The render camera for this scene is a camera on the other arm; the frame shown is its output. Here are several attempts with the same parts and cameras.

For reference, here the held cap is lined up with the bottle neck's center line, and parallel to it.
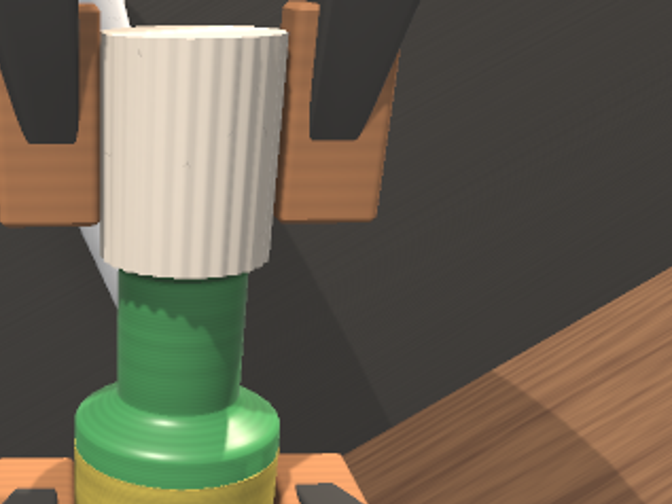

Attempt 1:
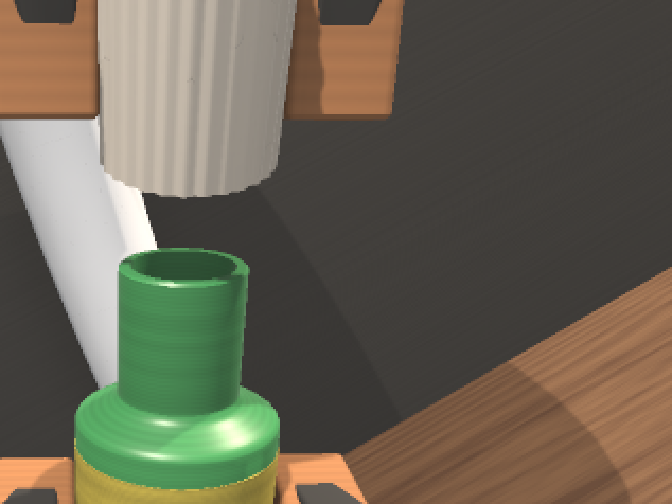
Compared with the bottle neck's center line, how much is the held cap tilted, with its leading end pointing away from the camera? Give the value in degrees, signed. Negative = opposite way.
13

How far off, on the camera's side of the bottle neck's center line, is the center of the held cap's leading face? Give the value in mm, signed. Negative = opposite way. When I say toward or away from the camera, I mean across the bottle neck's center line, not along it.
0

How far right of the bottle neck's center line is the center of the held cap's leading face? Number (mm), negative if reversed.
0

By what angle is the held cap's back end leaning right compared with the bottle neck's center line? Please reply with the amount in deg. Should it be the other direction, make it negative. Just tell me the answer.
1

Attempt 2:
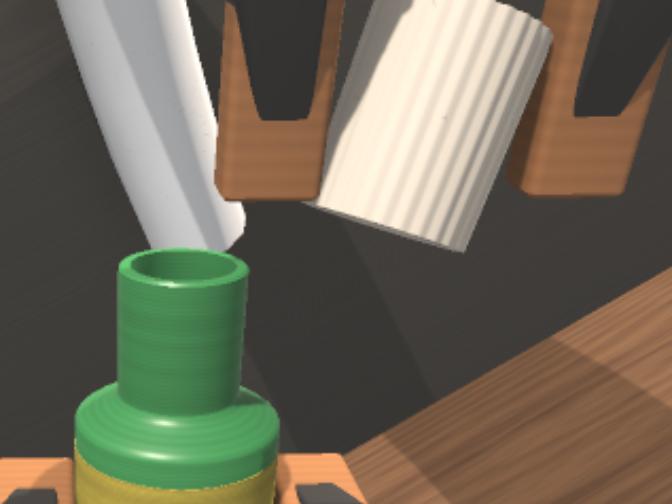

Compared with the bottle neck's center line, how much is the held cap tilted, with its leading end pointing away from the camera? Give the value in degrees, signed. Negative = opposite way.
-14

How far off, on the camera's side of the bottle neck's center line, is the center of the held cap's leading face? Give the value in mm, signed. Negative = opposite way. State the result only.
-7

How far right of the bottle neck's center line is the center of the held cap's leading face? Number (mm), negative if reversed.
22

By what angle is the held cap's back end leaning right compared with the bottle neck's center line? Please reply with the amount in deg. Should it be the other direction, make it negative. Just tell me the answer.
15

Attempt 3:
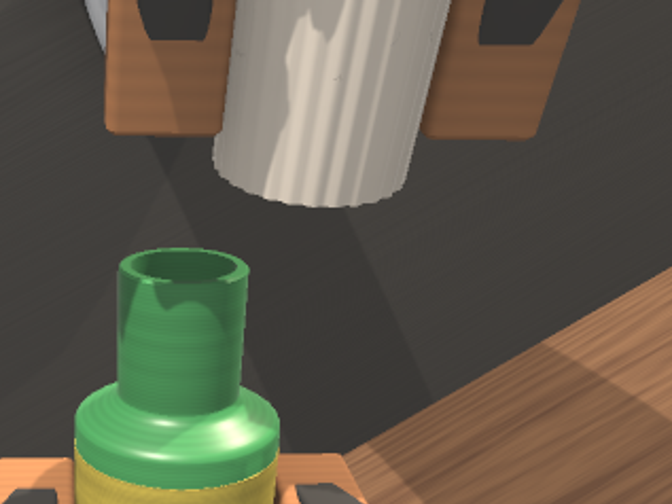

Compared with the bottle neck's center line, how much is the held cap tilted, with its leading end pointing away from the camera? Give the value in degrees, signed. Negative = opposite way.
12

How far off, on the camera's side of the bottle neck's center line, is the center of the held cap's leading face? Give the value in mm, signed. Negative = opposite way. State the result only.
6

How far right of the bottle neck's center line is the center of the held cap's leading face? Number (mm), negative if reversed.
12

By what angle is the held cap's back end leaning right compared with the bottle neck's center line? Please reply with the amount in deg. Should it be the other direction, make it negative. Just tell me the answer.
3

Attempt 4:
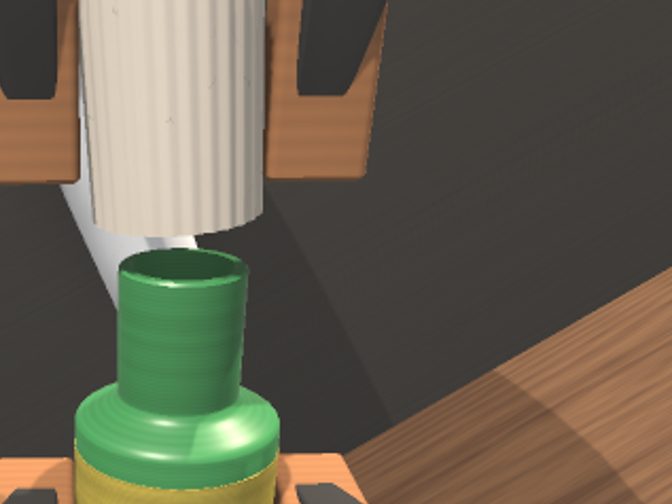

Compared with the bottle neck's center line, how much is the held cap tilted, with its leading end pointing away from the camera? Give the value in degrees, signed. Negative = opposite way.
1

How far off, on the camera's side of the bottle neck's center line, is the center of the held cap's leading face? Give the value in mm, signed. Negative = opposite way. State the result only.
-2

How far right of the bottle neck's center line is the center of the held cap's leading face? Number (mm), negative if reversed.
-1

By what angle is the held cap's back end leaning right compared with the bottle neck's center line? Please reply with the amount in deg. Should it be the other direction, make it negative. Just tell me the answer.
-4

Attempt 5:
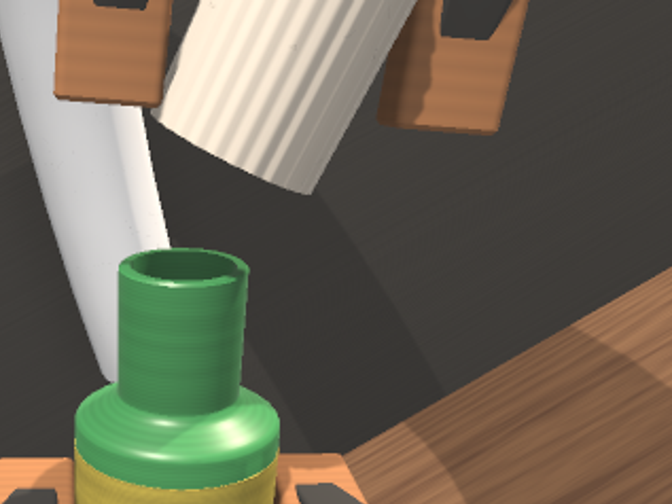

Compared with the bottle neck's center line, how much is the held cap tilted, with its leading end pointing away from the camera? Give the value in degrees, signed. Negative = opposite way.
-3

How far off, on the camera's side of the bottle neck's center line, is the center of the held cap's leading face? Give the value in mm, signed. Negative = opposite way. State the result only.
1

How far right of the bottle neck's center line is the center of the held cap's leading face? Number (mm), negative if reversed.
4

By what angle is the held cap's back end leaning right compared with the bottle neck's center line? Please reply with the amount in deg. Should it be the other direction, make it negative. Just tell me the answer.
24

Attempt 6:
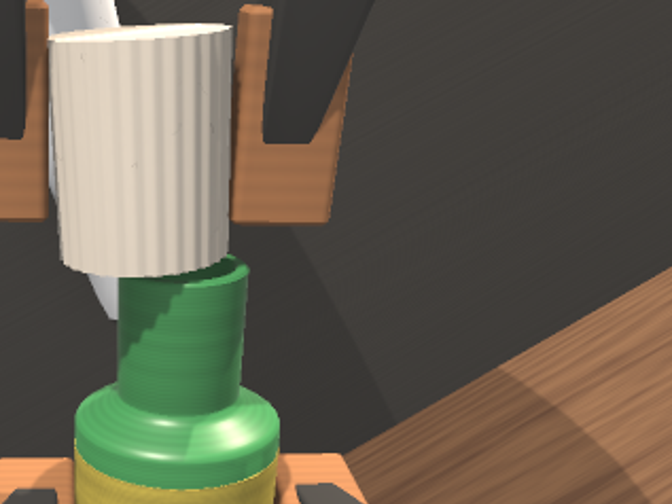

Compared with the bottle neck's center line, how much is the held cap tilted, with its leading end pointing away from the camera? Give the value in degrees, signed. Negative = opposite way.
0

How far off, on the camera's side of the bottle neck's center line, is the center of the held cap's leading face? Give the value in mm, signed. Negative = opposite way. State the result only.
-1

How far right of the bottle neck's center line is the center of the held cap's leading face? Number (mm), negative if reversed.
-4

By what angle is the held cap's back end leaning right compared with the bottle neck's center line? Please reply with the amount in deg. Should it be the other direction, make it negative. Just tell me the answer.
-3

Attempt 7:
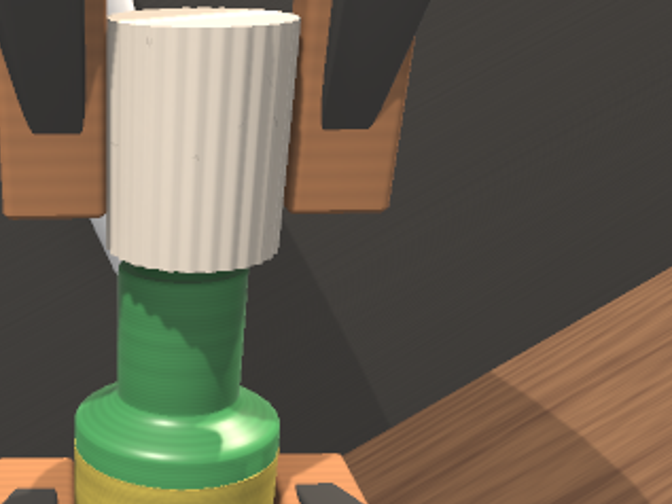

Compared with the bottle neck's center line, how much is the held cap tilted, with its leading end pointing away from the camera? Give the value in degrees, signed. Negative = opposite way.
2

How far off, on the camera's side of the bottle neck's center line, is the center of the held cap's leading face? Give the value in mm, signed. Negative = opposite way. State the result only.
1

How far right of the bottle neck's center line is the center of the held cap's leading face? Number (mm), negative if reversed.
1

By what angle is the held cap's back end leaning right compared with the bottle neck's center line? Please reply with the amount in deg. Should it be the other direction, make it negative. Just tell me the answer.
0
